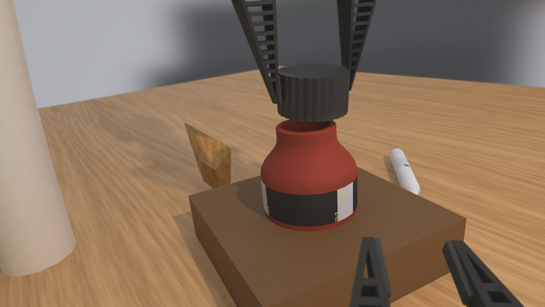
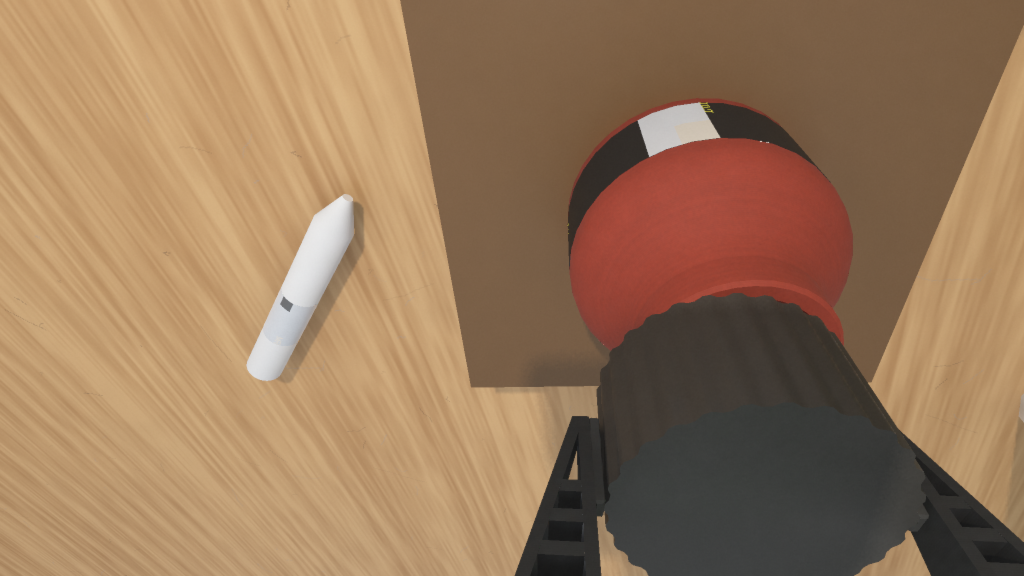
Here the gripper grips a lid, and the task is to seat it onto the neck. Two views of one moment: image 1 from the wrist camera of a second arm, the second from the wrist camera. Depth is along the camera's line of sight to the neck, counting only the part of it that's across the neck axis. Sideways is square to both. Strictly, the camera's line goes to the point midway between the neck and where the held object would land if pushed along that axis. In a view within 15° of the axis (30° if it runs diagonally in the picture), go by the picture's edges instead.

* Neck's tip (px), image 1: (305, 124)
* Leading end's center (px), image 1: (312, 110)
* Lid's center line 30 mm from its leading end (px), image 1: (312, 70)
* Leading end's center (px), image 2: (718, 393)
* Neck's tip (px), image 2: (738, 362)
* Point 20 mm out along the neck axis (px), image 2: (763, 431)
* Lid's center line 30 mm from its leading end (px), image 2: (756, 512)
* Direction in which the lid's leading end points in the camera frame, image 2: [0.09, -0.53, 0.84]
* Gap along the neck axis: 9.5 mm
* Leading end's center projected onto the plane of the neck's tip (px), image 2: (708, 363)
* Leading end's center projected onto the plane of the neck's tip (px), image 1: (312, 122)

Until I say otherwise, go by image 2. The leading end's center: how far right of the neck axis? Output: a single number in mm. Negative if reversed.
-6.3

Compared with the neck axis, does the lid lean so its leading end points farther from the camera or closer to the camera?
Farther

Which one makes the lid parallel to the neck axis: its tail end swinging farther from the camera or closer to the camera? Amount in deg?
Farther, 5 deg

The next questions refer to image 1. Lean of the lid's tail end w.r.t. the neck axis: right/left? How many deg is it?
Right, 3 deg

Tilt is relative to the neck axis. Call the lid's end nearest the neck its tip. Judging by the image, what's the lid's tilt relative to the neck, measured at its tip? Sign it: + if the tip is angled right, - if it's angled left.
-3°
